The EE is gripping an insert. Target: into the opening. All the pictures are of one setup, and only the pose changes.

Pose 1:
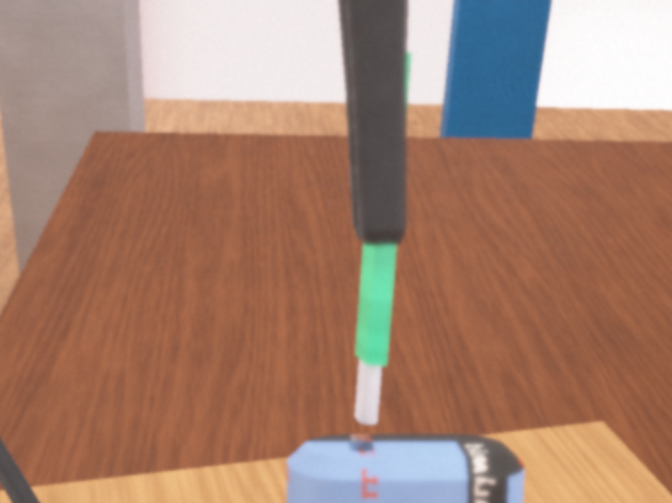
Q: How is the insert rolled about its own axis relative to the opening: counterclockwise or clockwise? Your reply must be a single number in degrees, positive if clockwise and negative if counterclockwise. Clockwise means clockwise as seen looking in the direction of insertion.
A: -7
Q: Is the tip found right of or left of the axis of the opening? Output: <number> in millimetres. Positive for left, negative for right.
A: -0.5
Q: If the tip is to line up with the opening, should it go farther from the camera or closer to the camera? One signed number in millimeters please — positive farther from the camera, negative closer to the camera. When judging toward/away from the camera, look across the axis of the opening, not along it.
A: -2.4
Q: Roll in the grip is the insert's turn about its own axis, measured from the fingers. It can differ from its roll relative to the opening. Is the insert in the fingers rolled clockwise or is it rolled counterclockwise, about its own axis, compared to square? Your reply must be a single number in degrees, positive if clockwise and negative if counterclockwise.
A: -7
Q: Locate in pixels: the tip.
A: (365, 419)
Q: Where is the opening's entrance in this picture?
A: (361, 446)
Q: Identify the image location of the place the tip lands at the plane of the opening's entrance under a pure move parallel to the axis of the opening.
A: (365, 440)
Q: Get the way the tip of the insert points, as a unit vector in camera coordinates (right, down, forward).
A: [-0.06, 0.98, 0.17]
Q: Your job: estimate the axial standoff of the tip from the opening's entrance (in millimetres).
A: 2.3

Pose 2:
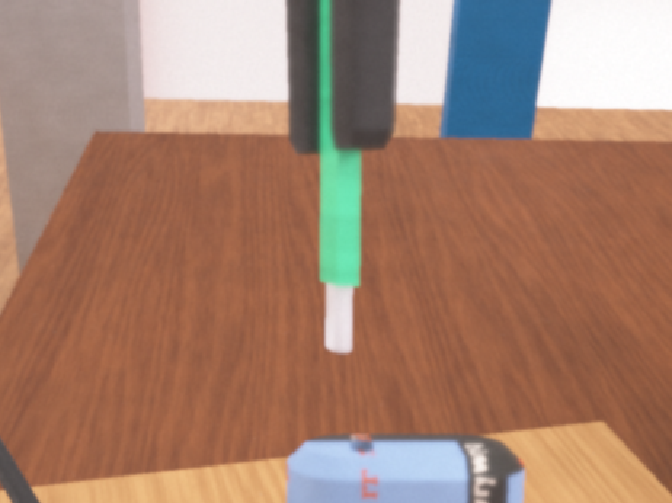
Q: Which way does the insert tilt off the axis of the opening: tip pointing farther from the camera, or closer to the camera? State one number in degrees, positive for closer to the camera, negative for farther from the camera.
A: 0
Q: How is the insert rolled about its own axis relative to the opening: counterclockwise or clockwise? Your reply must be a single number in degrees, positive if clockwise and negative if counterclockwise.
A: -14
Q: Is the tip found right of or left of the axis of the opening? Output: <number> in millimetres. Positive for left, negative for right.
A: 2.5
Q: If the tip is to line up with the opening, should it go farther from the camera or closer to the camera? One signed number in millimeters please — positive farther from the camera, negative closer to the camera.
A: 4.3
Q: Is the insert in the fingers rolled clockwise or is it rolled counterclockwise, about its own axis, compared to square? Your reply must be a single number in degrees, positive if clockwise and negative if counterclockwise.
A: 4
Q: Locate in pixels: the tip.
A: (338, 349)
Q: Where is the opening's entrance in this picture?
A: (361, 446)
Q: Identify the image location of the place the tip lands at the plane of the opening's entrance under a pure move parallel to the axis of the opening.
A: (338, 456)
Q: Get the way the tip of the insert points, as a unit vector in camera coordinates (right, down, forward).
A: [0.00, 0.99, 0.17]
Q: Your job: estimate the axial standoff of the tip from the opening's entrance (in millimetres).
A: 11.4

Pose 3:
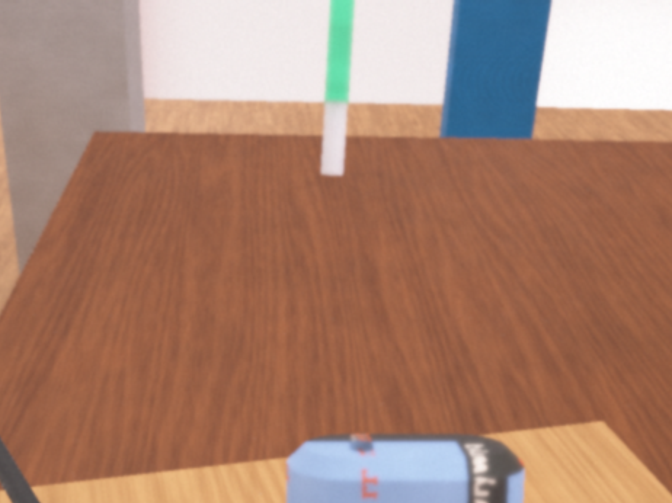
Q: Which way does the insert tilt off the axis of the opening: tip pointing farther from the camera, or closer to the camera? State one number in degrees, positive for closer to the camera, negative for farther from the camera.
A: 0
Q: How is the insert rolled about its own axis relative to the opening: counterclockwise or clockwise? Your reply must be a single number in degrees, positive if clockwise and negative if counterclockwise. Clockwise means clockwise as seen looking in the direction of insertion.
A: 1
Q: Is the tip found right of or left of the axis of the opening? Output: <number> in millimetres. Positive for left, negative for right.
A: 3.3
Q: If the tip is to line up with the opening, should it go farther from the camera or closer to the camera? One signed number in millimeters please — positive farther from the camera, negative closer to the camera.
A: 5.8
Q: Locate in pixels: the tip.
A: (331, 174)
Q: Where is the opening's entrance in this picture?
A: (361, 446)
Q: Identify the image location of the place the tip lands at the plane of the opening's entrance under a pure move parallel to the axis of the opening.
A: (330, 460)
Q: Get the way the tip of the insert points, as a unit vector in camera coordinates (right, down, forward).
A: [-0.05, 0.99, 0.16]
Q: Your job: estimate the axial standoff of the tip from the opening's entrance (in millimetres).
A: 29.0

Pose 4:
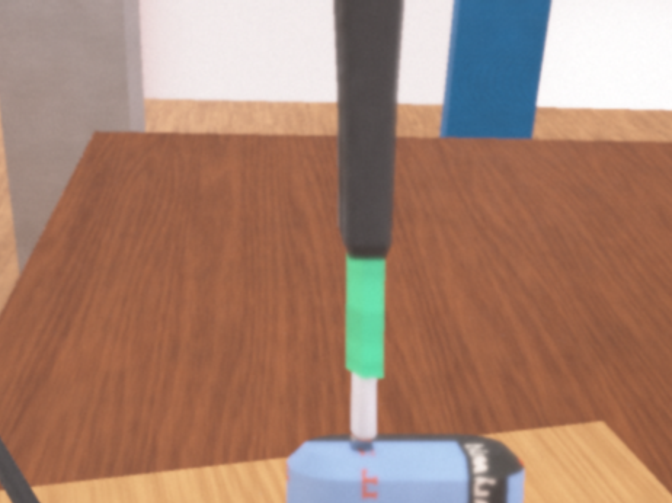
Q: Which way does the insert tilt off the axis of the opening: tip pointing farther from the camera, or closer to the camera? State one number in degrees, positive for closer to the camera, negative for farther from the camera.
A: 0
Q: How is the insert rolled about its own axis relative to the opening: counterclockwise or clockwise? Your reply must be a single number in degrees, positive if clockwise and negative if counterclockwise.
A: -12
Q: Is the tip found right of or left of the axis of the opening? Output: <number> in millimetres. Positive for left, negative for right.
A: -0.2
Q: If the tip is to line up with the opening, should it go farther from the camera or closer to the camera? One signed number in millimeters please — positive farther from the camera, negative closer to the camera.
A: 0.2
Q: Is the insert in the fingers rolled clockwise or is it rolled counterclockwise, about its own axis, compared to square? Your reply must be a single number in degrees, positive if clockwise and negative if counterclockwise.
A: -12
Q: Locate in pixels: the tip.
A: (363, 433)
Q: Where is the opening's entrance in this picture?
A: (361, 446)
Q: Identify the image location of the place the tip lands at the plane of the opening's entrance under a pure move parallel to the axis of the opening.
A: (363, 446)
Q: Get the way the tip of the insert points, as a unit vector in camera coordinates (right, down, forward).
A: [0.00, 0.99, 0.17]
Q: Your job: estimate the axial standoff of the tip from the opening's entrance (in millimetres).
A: 1.4

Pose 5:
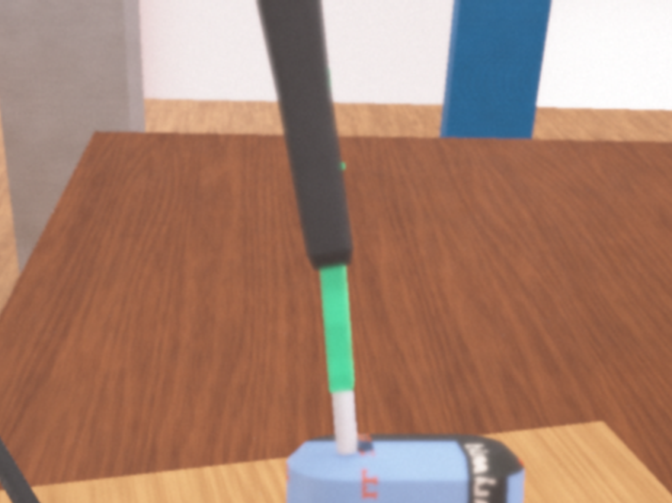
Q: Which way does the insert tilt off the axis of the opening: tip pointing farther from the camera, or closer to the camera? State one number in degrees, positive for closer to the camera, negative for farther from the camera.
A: 1
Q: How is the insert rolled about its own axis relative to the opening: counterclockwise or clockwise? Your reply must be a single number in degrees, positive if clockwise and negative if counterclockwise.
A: 4
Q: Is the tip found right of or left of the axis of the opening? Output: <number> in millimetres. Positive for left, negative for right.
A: 1.5
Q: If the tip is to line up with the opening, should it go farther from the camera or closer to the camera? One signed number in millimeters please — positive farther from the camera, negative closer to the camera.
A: 3.5
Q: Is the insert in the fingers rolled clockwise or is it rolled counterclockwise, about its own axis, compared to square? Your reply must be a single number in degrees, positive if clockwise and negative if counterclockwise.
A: 4
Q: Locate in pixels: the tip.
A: (347, 449)
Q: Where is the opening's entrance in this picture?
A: (361, 446)
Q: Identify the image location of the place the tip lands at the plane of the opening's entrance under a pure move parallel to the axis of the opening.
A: (347, 454)
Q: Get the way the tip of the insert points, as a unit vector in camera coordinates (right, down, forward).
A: [0.08, 0.99, 0.14]
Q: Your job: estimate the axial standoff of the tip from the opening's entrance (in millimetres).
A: 0.6

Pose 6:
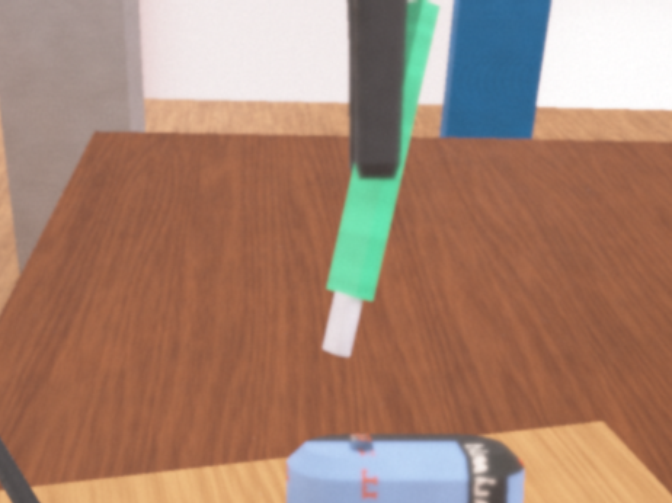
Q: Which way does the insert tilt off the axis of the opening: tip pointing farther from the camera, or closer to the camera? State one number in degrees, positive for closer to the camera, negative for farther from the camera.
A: 3
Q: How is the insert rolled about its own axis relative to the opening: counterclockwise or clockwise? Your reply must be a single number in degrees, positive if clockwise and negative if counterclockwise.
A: -29
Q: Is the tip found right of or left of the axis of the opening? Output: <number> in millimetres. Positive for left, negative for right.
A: 2.9
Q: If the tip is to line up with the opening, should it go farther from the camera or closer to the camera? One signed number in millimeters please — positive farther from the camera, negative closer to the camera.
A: -6.5
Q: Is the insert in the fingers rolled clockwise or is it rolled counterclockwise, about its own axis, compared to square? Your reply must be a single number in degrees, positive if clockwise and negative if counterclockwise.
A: -29
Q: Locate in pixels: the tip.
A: (336, 352)
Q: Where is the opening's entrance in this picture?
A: (361, 446)
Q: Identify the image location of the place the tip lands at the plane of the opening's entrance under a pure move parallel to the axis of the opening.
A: (335, 430)
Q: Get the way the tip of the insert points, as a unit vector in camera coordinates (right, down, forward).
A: [-0.21, 0.97, 0.13]
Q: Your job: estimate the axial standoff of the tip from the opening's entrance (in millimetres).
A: 9.2

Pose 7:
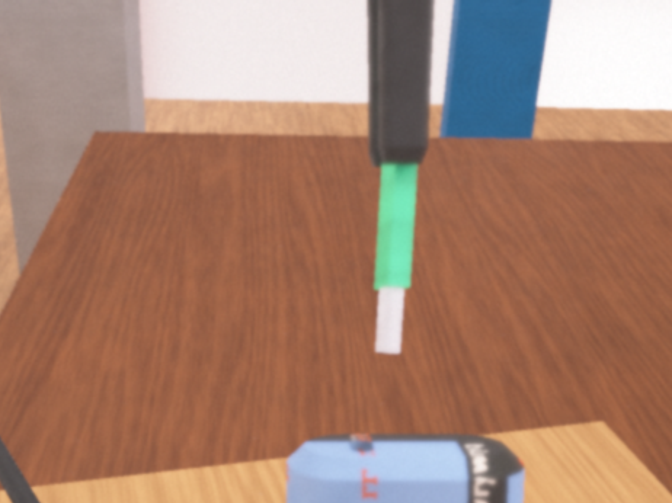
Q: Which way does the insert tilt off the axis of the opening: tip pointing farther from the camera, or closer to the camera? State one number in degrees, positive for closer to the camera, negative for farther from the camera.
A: 11
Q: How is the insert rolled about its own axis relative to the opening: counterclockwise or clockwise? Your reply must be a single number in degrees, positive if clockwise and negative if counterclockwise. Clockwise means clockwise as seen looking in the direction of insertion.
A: -8
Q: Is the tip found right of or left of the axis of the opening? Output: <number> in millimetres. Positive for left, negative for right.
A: -2.7
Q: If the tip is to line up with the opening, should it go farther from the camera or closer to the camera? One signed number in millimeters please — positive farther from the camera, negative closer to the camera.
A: 1.2
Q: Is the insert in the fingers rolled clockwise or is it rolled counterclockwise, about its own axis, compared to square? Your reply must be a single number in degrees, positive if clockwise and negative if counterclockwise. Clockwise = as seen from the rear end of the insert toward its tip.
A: -8
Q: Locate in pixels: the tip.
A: (387, 352)
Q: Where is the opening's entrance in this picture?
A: (361, 446)
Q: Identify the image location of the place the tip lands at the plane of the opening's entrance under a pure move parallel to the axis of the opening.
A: (386, 449)
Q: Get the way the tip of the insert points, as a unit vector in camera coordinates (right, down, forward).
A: [-0.06, 1.00, -0.01]
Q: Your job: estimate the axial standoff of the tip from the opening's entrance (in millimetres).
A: 10.5

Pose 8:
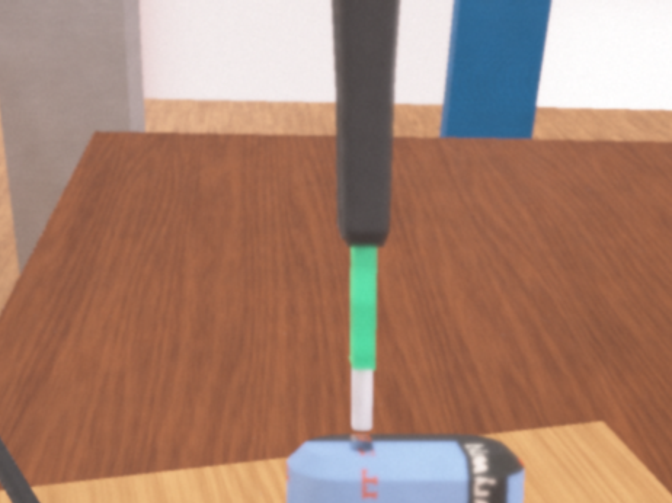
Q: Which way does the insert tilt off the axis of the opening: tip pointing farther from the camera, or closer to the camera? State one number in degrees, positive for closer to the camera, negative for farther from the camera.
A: 0
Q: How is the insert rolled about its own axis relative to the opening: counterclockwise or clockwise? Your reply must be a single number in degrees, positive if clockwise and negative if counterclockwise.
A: 0
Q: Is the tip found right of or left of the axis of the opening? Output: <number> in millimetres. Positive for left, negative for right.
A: 0.0
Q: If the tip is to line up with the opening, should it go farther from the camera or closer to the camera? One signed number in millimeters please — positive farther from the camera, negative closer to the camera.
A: 0.0
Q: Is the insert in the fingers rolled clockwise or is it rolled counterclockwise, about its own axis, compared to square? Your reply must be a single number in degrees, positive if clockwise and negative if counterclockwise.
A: 0
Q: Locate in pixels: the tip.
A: (361, 425)
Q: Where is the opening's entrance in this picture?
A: (361, 446)
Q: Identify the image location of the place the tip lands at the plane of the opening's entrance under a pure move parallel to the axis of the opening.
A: (361, 446)
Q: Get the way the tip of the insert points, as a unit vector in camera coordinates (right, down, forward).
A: [0.00, 0.99, 0.17]
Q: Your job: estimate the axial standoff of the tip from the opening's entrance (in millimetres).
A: 2.2
